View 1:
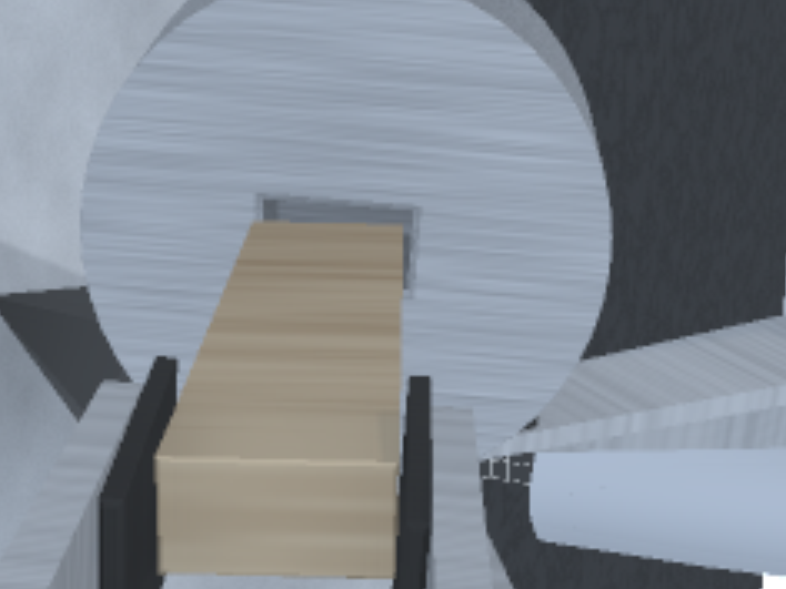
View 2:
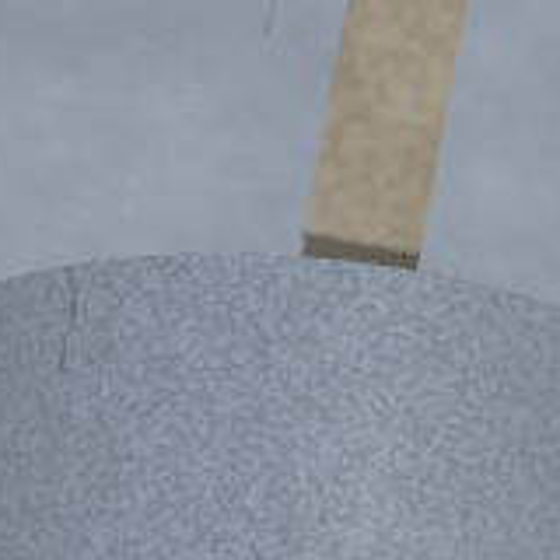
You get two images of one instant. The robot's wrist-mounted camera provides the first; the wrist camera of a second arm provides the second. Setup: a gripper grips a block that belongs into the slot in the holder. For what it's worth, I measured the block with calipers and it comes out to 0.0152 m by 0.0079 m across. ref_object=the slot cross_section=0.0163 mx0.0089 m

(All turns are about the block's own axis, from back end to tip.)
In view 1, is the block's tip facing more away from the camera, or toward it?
away
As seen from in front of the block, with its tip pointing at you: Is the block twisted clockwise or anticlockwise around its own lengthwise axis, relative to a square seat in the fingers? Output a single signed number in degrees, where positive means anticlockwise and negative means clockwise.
-2.9
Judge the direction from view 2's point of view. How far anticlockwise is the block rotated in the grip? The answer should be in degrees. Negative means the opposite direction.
-2.9
